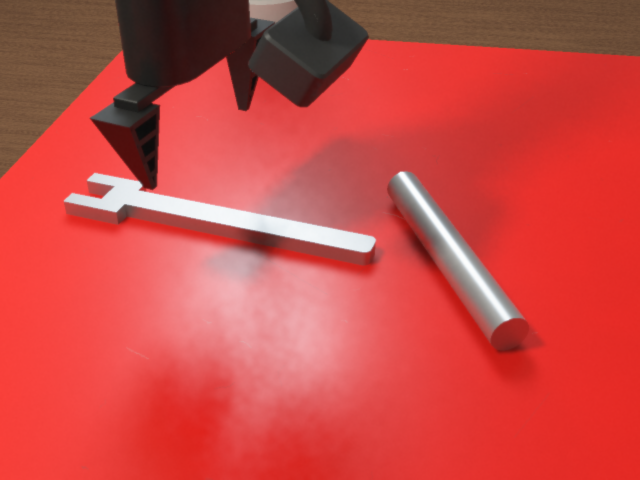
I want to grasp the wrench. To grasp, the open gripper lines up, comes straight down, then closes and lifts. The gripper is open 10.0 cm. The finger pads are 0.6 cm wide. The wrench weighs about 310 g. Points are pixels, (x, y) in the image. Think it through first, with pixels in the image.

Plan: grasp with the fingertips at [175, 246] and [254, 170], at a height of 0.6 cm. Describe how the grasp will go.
Way in: clear.
The fingers overlap it by 0.3 cm from their tips.
Width at the pads: 1.6 cm
Once gripped, the pads press on it head-on.
Weight: about 310 g
Center of mass: [205, 218], 0.1 cm horizontally from the middle of where it's gripped
The pads can hold that.
Answer: It's held firmly, and lifts cleanly.
